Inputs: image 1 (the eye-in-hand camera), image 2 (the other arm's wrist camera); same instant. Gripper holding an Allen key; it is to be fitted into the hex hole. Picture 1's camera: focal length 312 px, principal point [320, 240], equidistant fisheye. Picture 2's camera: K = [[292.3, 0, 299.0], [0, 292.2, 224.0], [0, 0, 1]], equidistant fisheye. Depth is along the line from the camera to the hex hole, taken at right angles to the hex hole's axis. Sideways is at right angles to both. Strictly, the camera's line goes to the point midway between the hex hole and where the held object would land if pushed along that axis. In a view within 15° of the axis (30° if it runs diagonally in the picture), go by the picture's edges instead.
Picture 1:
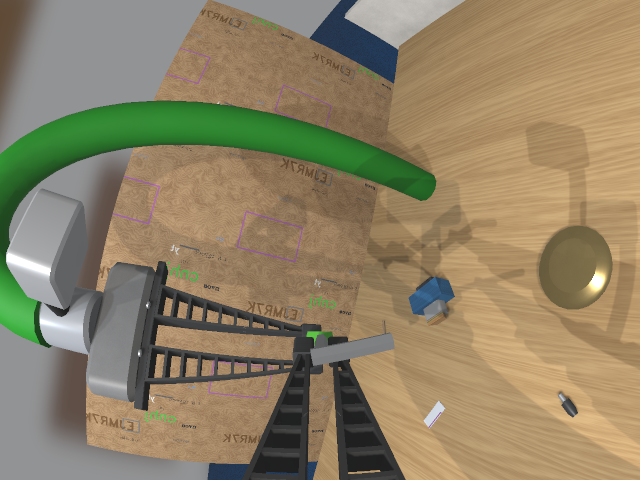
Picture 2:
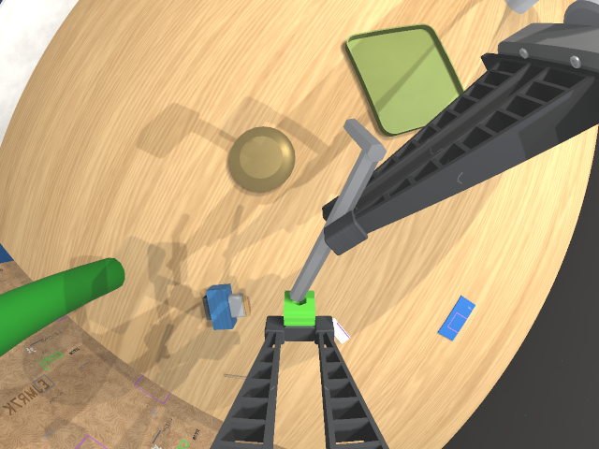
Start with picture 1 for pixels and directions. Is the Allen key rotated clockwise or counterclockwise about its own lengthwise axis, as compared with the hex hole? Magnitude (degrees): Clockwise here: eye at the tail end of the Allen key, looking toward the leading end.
counterclockwise, 10°
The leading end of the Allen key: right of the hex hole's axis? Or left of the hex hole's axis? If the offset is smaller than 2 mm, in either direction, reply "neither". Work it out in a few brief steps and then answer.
Leading end at [321, 339], hex hole at [320, 342]
Gap along the axis ≈ 2.2 mm
Pushed straight in, it lands at [320, 340]
Its miss has a component of 1.4 px left
Scale that way ≈ 1.49 px/mm
Offset = 1.4 / 1.49 = 0.9 mm
=> neither
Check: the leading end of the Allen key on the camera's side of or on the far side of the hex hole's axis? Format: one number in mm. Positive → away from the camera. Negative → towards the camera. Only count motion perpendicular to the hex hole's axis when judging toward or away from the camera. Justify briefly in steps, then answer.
Picture 1: leading end at [321, 339], hex hole at [320, 342]
Picture 2: leading end at [295, 297], hex hole at [299, 300]
Let g be the gap along the axis, d the offset away from picture 1's camera, and s the offset to the right in picture 1
s ≈ -0.9 mm
In picture 1 it looks 2.2 mm out along the axis: 0.3 g + 0.95 d + 0.01 s = 2.2
In picture 2 it looks 1.7 mm out along the axis: 0.78 g + 0.31 d + 0.55 s = 1.7
Solving: g = 2.2 mm, d = 1.6 mm
=> 1.6
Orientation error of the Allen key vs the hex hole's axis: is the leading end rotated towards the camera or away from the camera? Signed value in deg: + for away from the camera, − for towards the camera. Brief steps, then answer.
Leading end at [321, 339]
50 mm back along its center line: [321, 346]
If it were straight, that would be at [334, 312]
The difference has a component of 34.4 px towards the camera
At about 1.81 px/mm, that's 34.4 / 1.81 = 19.0 mm
Its tail end leans asin(19.0 / 50) = 22° that way, so its leading end points away from the camera
=> 22
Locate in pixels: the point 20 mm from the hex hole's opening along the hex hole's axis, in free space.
[325, 334]
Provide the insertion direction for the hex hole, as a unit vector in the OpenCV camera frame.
[-0.14, 0.56, 0.82]
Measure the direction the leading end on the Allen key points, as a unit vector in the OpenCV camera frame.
[0.00, 0.24, 0.97]
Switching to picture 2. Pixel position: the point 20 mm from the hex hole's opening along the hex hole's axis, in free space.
[299, 268]
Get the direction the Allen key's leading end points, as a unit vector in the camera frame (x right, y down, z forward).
[-0.35, 0.78, 0.52]
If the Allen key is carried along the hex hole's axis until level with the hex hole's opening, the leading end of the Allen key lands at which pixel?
[295, 300]
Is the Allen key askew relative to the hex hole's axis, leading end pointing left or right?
left
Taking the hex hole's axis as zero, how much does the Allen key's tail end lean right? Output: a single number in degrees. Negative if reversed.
21
